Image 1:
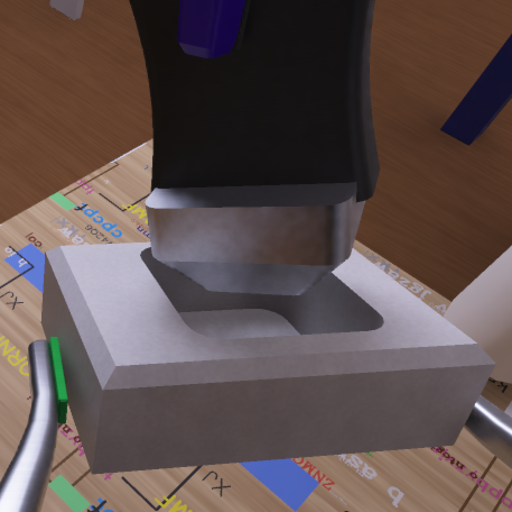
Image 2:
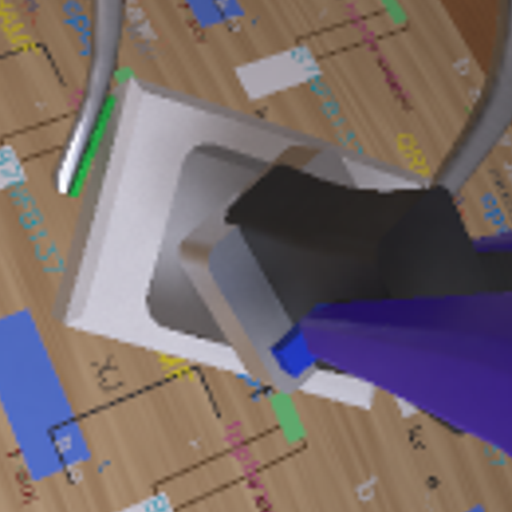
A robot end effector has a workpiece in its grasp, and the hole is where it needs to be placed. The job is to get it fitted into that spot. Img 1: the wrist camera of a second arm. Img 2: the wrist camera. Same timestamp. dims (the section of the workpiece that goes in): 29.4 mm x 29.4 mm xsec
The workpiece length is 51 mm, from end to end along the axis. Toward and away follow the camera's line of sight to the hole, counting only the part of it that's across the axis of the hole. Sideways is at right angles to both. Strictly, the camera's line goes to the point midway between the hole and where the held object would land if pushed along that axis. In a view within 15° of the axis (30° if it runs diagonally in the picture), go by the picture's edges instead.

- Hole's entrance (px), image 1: (252,283)
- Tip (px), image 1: (262,268)
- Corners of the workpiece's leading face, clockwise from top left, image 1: (226,245), (322,247), (305,296), (201,290)
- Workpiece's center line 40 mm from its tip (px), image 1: (252,24)
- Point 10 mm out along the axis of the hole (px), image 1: (265,231)
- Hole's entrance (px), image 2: (251,254)
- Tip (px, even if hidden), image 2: (248,254)
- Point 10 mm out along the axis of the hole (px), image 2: (271,256)
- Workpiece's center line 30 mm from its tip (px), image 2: (355,286)
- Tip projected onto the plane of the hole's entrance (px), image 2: (243,253)
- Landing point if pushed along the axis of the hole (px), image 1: (258,282)
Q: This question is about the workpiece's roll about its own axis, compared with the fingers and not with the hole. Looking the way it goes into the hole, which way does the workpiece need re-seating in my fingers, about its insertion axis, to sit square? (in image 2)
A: Clockwise
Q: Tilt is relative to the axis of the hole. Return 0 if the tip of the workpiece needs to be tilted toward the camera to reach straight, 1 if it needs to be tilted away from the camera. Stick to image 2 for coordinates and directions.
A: 1
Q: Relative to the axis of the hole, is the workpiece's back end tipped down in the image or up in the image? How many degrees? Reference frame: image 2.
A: Down, 5°
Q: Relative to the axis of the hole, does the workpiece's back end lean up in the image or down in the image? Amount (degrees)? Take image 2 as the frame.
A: Down, 5°
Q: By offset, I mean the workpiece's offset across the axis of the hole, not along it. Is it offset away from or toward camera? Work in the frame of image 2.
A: Toward
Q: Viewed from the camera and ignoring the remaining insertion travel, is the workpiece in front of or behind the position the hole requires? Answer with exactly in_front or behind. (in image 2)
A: in_front
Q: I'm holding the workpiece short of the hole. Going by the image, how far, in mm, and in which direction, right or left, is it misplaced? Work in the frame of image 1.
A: 1 mm, right
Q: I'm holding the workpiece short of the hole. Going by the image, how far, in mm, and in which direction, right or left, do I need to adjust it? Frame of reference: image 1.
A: 1 mm, left
